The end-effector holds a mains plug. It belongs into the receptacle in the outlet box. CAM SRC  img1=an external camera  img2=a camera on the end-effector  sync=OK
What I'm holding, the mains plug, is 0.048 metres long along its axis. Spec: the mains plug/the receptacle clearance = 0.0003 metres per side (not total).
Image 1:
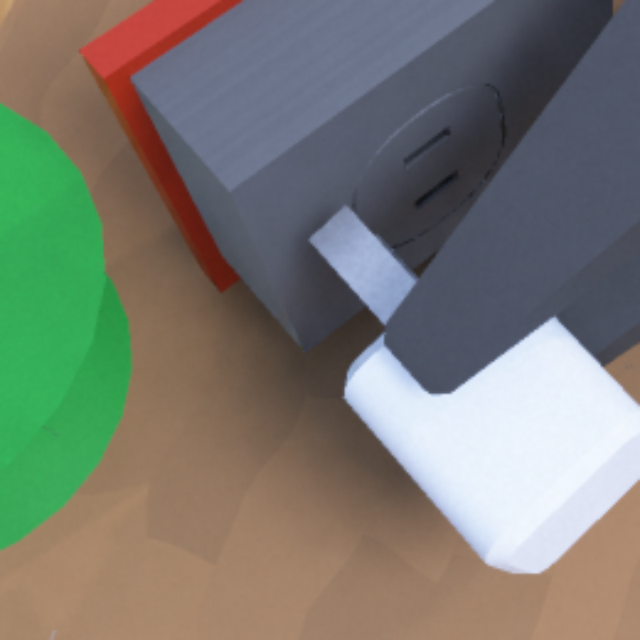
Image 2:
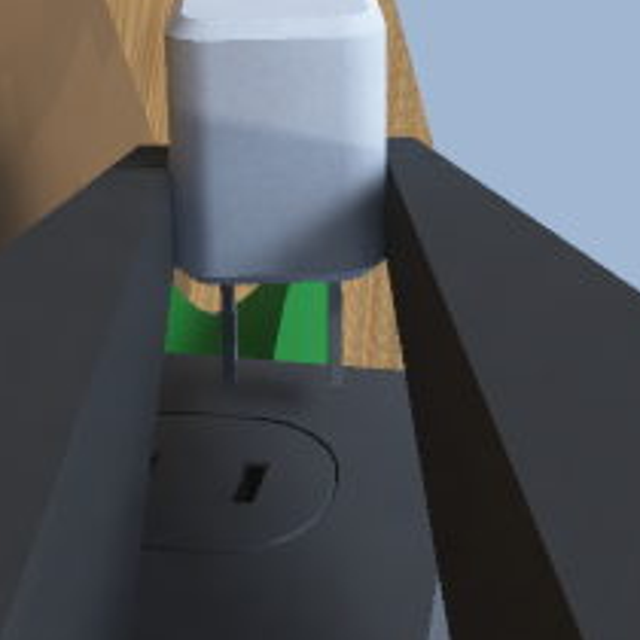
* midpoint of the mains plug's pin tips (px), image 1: (343, 235)
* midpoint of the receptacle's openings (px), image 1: (432, 169)
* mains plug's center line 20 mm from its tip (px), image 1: (440, 343)
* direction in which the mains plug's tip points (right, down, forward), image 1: [-0.68, -0.65, 0.35]
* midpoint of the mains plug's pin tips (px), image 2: (283, 380)
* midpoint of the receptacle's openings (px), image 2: (192, 476)
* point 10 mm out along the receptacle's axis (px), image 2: (189, 394)
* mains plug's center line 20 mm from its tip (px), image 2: (279, 226)
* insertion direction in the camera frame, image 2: [0.01, 0.97, 0.23]
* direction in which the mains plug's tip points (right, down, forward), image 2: [0.01, 0.97, 0.23]
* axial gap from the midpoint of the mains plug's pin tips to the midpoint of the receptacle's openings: 3.1 mm
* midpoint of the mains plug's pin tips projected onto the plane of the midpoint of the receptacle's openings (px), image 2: (283, 403)
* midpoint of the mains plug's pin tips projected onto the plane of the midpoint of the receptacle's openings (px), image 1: (329, 219)
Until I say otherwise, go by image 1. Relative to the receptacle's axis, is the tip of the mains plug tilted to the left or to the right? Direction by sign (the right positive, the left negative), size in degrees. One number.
0
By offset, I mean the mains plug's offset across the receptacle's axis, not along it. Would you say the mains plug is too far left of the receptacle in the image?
Yes
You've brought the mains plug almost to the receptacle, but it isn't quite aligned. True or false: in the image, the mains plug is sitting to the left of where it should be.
True
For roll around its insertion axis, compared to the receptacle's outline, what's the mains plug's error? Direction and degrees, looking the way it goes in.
Counterclockwise 13°
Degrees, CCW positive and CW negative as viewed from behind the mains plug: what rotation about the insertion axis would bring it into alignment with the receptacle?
-13°
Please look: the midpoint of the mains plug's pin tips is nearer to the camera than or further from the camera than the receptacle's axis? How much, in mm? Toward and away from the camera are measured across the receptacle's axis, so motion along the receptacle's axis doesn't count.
nearer, 10.0 mm
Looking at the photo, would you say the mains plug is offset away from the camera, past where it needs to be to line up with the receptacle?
No
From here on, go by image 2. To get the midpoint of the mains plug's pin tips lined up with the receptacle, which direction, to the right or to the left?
left
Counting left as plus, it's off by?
-10.8 mm
